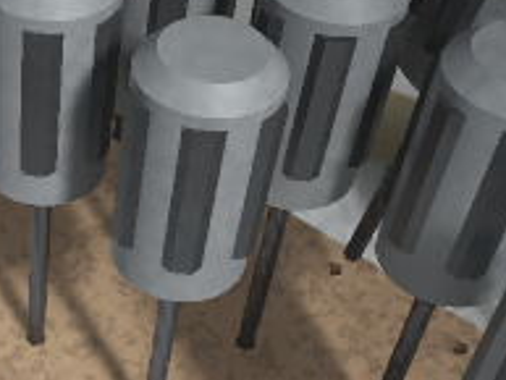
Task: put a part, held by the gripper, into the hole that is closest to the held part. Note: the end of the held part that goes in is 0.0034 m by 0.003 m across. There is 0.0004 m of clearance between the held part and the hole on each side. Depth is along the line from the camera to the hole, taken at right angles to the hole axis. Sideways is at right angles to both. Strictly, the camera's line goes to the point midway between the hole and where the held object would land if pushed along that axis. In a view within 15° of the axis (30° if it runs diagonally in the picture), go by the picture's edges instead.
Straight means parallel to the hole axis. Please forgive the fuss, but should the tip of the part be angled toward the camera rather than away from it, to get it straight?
Yes

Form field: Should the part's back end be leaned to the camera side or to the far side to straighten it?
The back end should be leaned 2° to the far side.

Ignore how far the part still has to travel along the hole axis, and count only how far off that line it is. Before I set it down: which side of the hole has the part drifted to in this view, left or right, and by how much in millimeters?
Right, 2.6 millimeters

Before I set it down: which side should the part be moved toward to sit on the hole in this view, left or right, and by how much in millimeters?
Left, 2.6 millimeters

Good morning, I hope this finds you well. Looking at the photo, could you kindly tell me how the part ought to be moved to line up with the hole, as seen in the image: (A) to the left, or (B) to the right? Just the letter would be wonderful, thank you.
A

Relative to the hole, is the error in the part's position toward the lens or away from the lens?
Toward the lens

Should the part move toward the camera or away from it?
away

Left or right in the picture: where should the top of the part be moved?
Left
